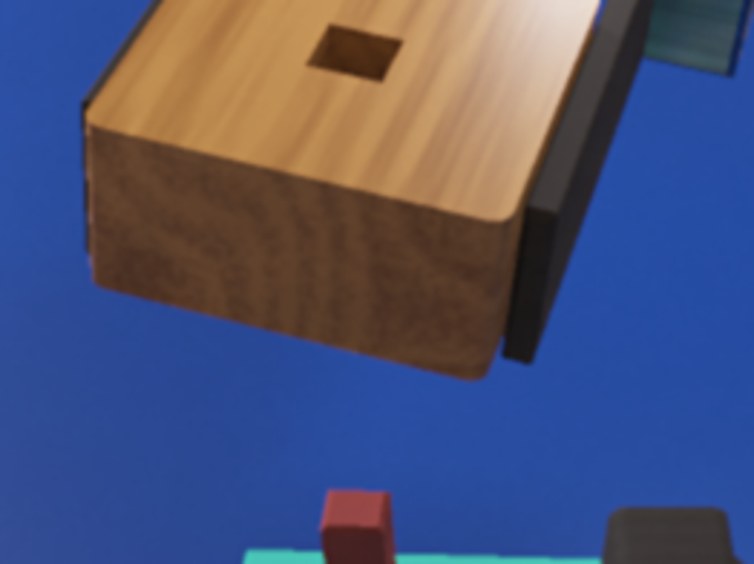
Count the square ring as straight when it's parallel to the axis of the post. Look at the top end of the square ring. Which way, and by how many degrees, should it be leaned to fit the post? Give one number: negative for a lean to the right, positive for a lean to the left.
+8°

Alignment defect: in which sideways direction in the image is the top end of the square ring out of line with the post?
Right

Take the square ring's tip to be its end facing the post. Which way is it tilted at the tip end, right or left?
left

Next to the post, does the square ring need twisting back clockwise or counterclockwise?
counterclockwise

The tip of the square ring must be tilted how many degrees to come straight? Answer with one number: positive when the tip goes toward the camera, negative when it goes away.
+7°

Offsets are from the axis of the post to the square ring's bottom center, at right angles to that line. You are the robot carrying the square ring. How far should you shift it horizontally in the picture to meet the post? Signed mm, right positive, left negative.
-2 mm

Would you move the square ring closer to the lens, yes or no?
Yes

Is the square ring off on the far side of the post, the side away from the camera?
Yes

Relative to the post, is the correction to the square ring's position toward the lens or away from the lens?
Toward the lens
